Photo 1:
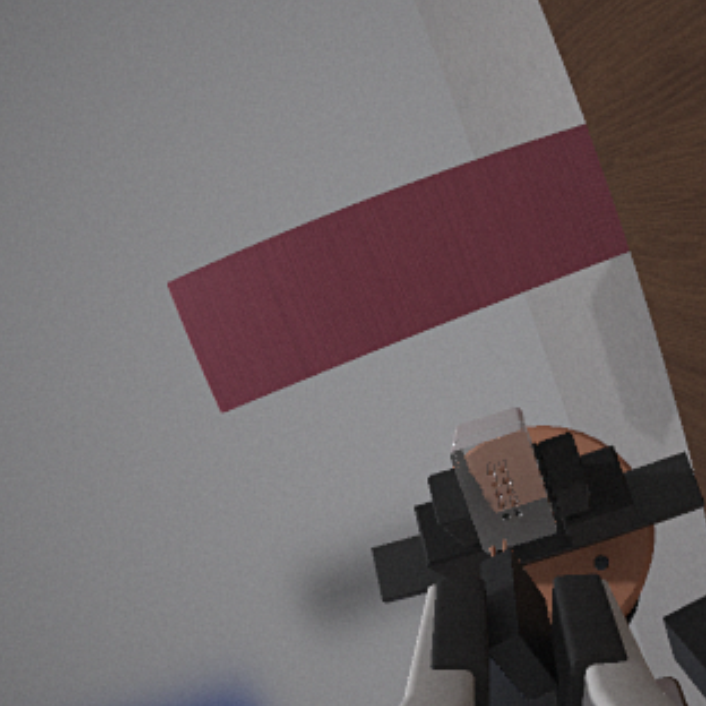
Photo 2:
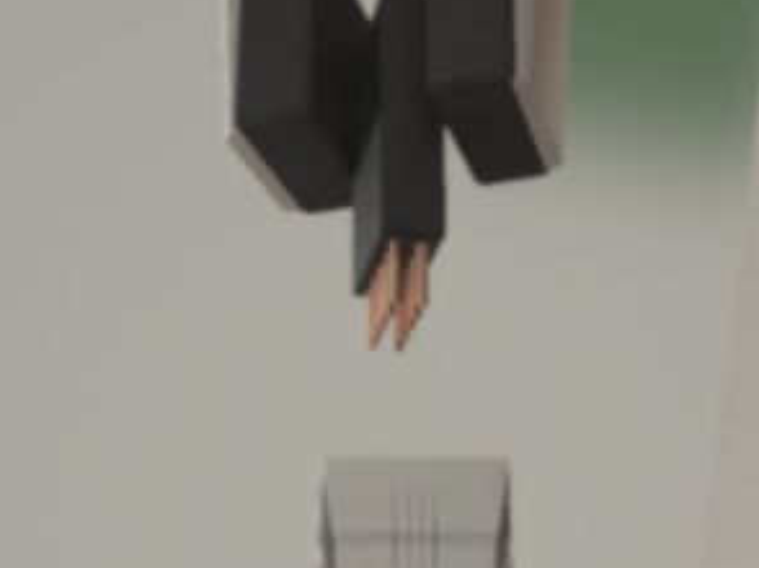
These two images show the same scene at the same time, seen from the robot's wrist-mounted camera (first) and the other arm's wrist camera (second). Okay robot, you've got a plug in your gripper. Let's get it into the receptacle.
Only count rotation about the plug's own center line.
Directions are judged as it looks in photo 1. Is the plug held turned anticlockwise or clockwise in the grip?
anticlockwise
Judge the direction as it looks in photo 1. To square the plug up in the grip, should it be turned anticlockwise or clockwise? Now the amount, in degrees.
clockwise, 30.6°
